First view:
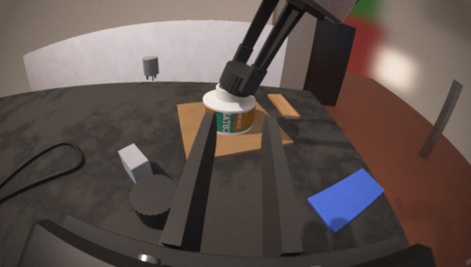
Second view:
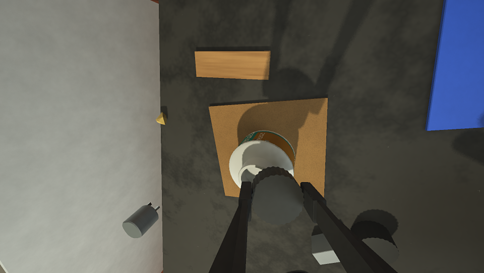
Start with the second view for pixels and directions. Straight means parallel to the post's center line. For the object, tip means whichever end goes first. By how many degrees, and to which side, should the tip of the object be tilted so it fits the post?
10.4° to the right
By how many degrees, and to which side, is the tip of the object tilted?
10.4° to the left
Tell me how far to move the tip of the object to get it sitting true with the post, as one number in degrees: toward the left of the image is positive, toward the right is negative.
-10.4°
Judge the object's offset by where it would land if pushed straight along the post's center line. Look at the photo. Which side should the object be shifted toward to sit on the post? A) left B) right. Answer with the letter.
A
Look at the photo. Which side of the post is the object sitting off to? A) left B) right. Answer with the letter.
B
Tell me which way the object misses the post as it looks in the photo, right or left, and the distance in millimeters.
Right, 20 millimeters
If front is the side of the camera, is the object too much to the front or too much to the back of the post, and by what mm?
Too much to the front, 7 mm.
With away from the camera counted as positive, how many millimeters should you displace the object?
7 mm
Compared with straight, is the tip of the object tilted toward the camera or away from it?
The tip is tilted 19.1° away from the camera.
